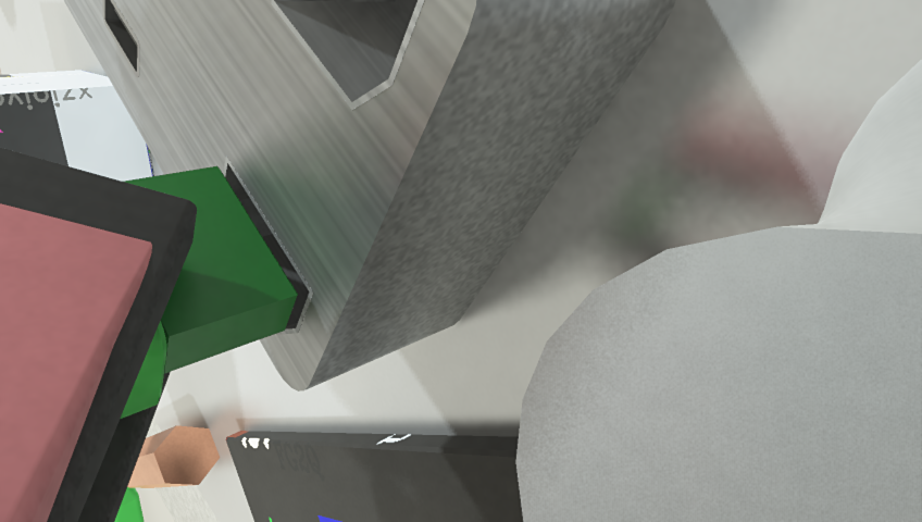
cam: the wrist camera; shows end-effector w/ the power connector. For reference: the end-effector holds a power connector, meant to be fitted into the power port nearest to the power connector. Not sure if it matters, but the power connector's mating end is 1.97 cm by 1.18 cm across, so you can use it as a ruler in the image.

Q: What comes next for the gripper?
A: It's lined up and straight, so push it straight in.

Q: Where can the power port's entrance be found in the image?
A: [258, 256]

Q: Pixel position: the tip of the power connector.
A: [249, 259]

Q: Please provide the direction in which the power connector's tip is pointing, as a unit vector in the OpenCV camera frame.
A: [0.72, -0.26, 0.64]

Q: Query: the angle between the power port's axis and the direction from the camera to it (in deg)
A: 68

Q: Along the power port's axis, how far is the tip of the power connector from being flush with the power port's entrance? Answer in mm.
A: 1.1 mm

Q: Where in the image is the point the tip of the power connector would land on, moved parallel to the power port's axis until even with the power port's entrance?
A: [258, 256]

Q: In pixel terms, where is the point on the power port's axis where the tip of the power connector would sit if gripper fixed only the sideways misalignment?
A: [249, 259]

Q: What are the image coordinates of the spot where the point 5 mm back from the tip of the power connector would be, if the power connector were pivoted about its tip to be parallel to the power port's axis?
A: [207, 270]
